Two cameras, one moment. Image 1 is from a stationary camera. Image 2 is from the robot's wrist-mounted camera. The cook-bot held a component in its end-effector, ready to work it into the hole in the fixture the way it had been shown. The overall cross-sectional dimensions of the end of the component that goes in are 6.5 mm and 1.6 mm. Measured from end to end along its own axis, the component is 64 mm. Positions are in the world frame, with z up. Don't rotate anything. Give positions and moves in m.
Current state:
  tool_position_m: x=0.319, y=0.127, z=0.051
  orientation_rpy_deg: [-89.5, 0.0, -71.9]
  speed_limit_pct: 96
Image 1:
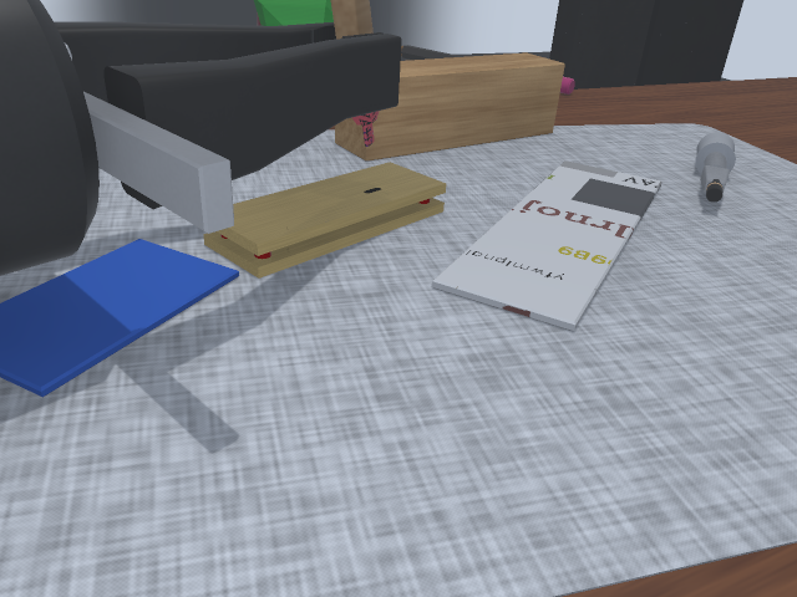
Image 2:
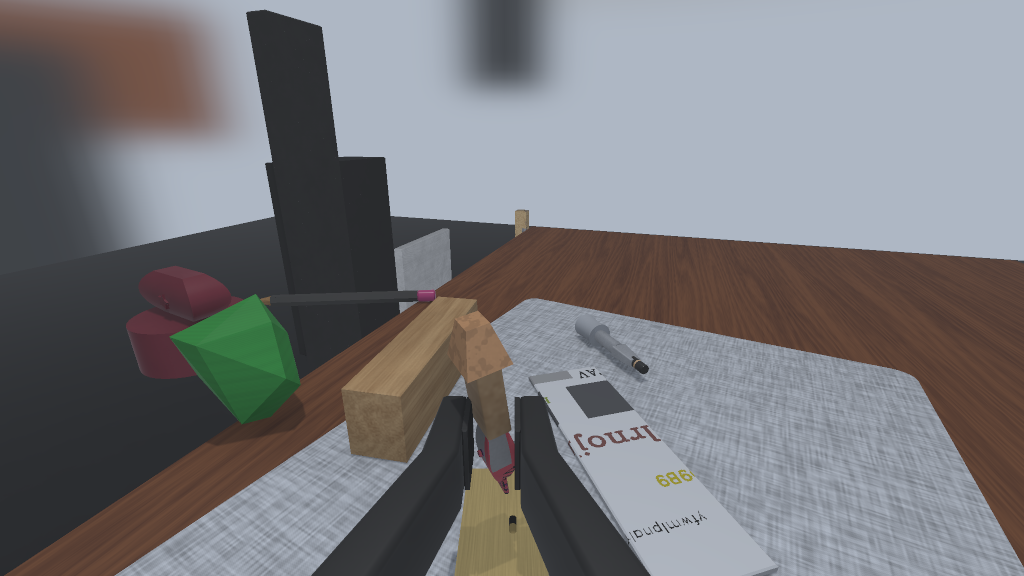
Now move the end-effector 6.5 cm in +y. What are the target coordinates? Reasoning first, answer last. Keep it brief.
Now at x=0.319, y=0.127, z=0.051
Move by x=0.000, y=0.065, z=0.000
x: 0.319 + 0.000 = 0.319
y: 0.127 + 0.065 = 0.192
z: 0.051 + 0.000 = 0.051
Final answer: x=0.319, y=0.192, z=0.051
